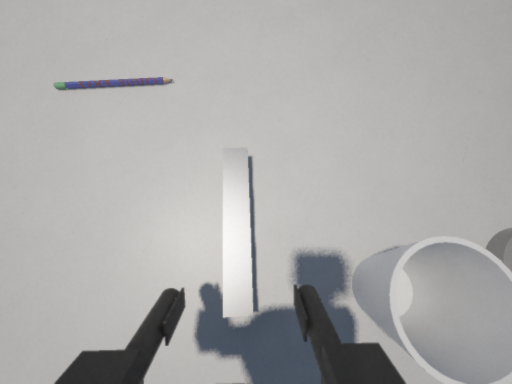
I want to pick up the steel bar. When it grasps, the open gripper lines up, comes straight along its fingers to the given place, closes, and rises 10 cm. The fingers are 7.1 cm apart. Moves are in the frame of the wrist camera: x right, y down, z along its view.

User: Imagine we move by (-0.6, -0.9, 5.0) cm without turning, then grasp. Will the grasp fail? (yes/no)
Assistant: no

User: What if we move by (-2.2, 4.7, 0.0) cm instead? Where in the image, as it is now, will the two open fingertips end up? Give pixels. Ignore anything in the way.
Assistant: (151, 368) and (260, 365)

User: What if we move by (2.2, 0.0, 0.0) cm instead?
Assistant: (219, 296) and (327, 293)

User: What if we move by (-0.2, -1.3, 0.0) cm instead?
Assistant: (182, 276) and (290, 273)
